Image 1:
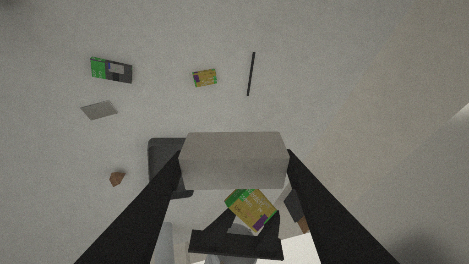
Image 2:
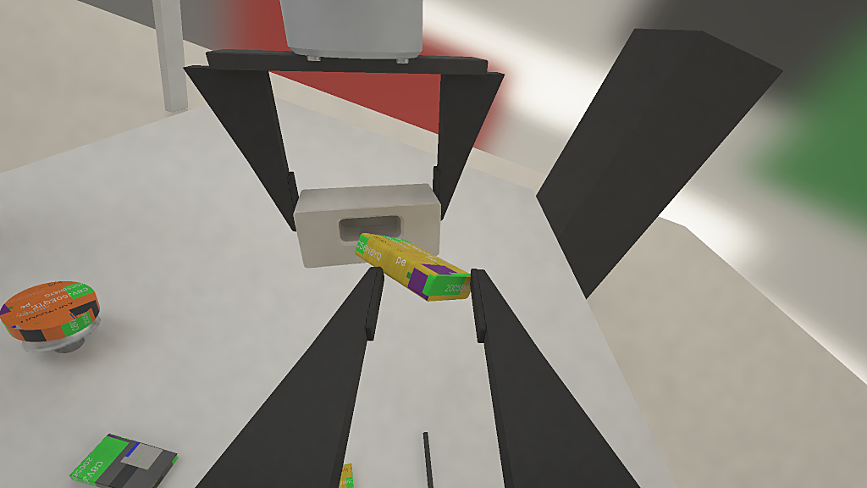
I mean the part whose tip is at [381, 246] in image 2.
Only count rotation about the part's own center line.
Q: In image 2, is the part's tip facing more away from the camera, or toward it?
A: away
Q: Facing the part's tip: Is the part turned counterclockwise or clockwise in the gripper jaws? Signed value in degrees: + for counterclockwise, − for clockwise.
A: +27
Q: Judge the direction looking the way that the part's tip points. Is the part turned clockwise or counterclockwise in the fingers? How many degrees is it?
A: 27 deg clockwise
